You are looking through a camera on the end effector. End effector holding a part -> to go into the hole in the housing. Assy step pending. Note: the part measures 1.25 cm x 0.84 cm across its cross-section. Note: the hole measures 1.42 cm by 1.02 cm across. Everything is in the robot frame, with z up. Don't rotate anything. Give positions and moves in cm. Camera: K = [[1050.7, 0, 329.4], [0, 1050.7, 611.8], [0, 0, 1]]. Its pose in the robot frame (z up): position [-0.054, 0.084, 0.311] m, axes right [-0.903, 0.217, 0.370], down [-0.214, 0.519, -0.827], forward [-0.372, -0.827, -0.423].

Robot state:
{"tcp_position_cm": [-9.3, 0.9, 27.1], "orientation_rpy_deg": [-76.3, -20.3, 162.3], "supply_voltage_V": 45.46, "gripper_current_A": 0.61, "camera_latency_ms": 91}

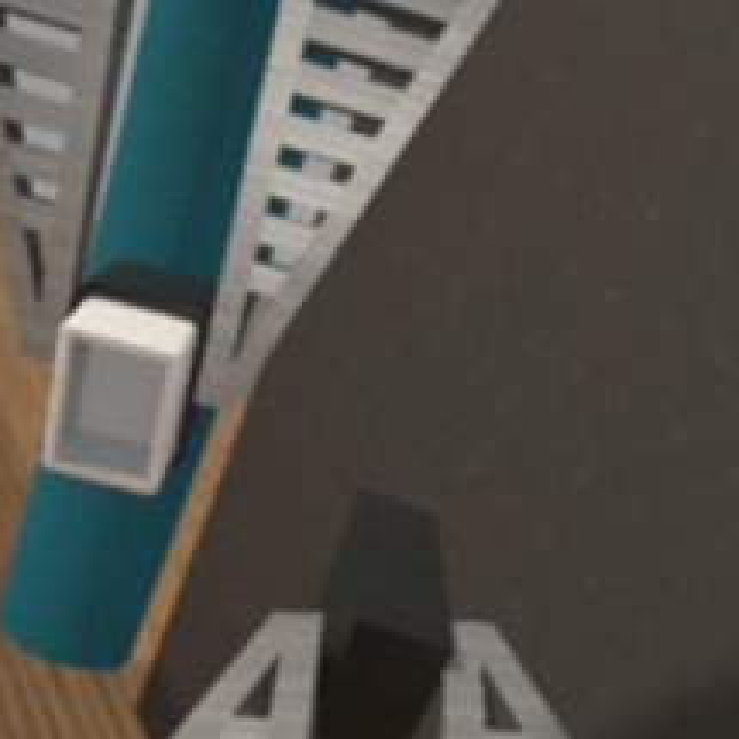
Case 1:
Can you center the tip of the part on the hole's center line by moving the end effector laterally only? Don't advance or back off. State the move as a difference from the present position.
[3.1, -0.7, 0.1]
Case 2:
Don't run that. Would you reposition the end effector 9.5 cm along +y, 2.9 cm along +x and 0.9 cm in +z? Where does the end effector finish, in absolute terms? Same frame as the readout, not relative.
[-6.4, 10.4, 28.0]
